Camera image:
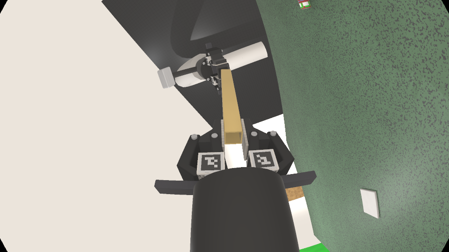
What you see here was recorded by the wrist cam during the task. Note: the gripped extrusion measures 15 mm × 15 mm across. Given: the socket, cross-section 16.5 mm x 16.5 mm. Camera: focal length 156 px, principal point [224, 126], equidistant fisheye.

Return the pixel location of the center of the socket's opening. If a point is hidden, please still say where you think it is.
[223, 72]
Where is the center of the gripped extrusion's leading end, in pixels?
[225, 73]
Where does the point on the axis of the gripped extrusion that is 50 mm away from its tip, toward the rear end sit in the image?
[227, 88]
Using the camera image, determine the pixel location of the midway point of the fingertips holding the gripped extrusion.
[232, 127]
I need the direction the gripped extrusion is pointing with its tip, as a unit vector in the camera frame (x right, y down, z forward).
[-0.04, -0.66, 0.75]
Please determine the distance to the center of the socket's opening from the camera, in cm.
25.3 cm
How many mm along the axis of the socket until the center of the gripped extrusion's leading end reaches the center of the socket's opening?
Can't tell exactly from nearly end-on: roughly 0 to 18 mm. A look from the side would settle it.
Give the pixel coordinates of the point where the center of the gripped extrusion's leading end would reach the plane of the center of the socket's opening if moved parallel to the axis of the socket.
[225, 72]
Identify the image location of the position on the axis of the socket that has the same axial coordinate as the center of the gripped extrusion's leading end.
[223, 73]
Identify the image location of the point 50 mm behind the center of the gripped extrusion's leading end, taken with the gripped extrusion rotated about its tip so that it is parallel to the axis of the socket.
[226, 82]
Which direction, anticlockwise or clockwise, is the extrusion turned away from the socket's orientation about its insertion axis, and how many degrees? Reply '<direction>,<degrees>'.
clockwise,11
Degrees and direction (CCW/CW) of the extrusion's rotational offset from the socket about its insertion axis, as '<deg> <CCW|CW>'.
11 CW
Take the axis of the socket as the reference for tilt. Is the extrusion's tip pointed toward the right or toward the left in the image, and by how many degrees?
Toward the left, 2°
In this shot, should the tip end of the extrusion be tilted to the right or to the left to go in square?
It should be tilted to the right.
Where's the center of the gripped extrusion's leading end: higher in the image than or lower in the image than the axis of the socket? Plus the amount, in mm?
lower, 0.2 mm
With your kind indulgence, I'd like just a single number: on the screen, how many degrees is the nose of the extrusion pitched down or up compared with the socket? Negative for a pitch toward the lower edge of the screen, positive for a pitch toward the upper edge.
+9°
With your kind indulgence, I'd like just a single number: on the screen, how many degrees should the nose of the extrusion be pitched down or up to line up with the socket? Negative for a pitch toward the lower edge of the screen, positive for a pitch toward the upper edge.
-9°
